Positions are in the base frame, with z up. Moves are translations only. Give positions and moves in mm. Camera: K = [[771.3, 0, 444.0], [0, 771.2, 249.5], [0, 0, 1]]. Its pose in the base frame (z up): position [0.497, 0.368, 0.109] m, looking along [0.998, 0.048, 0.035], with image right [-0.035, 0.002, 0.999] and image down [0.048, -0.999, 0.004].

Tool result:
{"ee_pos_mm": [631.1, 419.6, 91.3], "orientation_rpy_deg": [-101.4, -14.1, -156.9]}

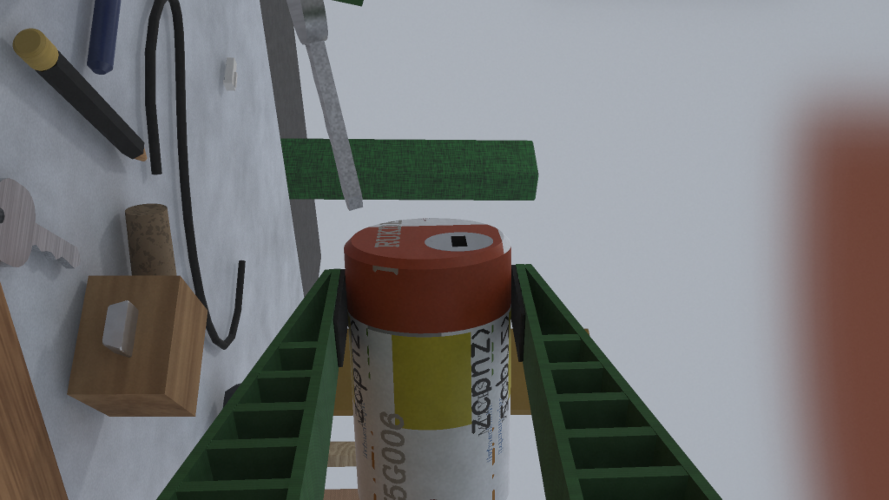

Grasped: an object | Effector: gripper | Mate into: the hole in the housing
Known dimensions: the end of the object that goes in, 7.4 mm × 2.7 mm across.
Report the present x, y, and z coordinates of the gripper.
[631.1, 419.6, 91.3]

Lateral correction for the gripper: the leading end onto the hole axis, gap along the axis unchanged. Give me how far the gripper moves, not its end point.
[-0.7, 0.4, 19.8]

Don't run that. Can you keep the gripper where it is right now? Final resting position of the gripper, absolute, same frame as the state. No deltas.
[631.1, 419.6, 91.3]
